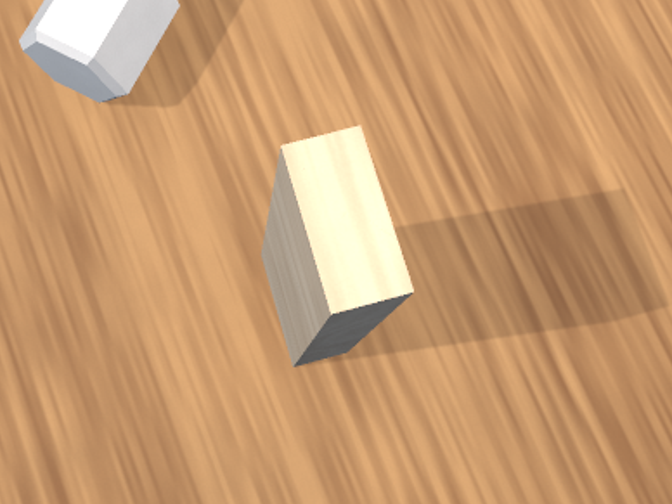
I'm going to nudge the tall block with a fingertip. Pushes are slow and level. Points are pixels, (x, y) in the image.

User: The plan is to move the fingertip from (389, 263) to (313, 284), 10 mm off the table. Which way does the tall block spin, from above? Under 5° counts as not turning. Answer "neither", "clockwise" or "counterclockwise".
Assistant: counterclockwise
